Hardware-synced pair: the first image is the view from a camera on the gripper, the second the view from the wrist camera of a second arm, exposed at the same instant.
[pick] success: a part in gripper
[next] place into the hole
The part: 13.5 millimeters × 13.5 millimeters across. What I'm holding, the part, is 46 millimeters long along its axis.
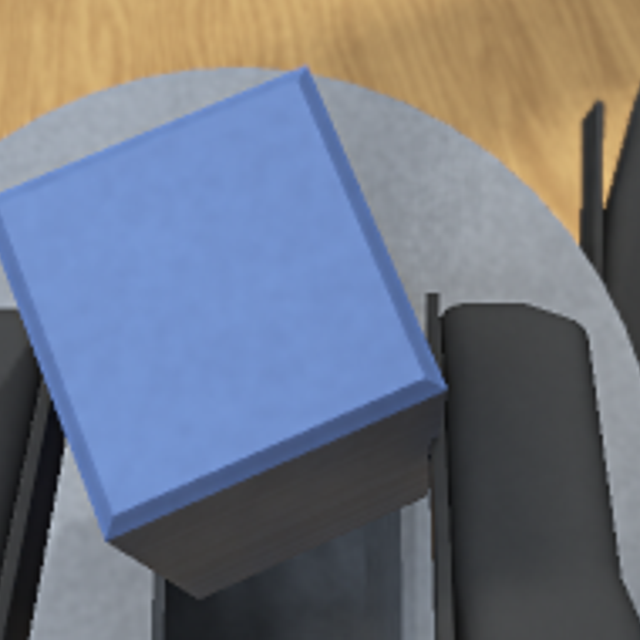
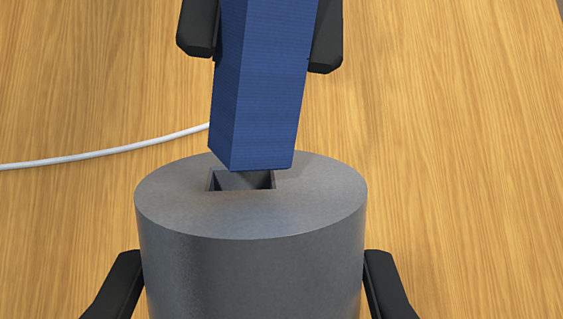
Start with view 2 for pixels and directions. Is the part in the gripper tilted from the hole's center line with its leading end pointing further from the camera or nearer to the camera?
further
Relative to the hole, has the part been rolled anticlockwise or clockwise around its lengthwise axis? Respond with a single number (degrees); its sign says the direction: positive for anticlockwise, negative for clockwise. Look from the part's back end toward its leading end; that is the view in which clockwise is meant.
23
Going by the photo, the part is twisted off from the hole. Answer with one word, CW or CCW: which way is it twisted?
CCW
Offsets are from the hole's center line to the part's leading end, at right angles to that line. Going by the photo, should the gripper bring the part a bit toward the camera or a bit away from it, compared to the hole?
A bit away from the camera, 6 mm.
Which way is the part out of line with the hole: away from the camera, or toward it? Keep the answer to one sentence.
It is out of line toward the camera.
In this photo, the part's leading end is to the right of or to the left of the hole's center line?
right
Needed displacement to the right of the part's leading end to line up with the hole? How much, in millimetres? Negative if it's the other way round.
-2
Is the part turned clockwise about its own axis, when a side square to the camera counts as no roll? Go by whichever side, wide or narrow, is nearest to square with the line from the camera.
no
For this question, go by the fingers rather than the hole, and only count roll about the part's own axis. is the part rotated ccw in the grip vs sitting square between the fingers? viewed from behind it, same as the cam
yes
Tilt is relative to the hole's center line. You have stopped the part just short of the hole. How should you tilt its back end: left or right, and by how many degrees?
Left, 8°
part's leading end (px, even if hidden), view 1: (267,433)
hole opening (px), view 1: (285,550)
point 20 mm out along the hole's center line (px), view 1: (329,534)
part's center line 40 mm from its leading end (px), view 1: (219,316)
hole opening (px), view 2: (241,177)
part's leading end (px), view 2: (247,159)
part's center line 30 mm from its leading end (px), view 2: (266,10)
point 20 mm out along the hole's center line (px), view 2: (237,89)
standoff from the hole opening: 6 mm
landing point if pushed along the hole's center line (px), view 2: (248,187)
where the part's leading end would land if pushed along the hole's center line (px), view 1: (257,442)
